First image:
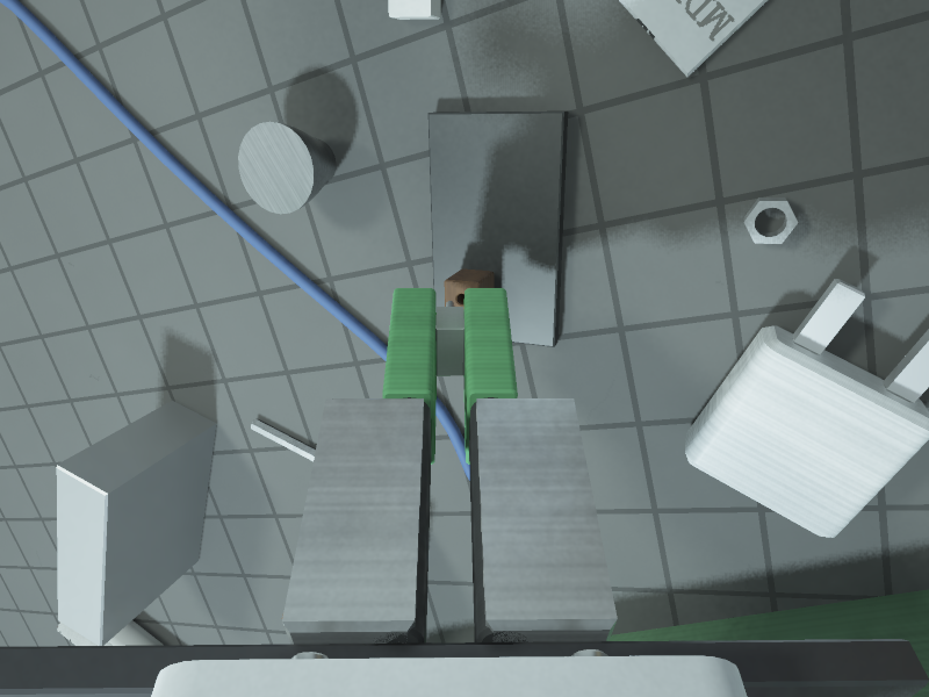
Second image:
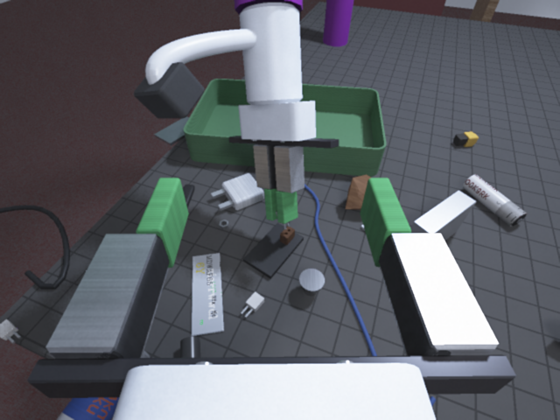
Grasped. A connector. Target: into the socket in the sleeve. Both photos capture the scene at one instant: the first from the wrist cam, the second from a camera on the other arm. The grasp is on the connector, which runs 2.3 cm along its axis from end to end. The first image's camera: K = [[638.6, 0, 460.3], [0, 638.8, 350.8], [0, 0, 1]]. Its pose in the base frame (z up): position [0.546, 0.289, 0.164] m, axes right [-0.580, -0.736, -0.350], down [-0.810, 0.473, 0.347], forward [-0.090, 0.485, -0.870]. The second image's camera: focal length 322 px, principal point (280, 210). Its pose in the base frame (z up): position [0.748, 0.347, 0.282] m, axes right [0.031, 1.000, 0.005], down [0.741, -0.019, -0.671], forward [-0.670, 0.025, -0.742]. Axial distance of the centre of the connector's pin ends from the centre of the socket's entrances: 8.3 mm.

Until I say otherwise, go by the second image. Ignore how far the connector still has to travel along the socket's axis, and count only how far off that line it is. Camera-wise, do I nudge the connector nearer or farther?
farther
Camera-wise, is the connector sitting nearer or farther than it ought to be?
nearer
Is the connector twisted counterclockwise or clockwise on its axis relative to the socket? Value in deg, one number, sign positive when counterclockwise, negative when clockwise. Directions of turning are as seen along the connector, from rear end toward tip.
-1.6
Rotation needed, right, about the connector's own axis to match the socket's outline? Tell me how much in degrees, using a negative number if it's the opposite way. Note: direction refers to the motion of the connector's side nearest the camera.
1.6
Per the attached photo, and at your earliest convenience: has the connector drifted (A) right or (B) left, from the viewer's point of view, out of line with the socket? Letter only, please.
B
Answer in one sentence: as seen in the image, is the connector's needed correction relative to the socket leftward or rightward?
Its needed correction is rightward.
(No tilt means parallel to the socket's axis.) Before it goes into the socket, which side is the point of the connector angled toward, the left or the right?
It's angled toward the right.
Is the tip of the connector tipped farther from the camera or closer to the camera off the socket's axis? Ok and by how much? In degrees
closer, 14.1°
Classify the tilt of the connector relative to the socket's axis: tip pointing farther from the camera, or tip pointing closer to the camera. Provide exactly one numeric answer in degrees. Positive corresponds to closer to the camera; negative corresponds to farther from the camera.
14.1
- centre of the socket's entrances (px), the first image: (461, 308)
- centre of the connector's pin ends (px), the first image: (450, 314)
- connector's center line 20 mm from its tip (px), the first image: (450, 346)
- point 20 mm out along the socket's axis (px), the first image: (431, 334)
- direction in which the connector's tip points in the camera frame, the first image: [-0.02, -0.40, 0.91]
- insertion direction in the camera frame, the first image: [0.35, -0.35, 0.87]
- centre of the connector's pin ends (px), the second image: (287, 227)
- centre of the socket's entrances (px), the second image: (287, 231)
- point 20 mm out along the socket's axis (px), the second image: (288, 219)
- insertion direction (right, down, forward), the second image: [-0.01, 0.67, 0.74]
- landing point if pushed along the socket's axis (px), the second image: (286, 232)
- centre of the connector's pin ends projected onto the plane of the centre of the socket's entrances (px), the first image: (461, 304)
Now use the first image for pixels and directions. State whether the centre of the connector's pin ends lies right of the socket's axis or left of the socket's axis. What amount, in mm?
0 mm
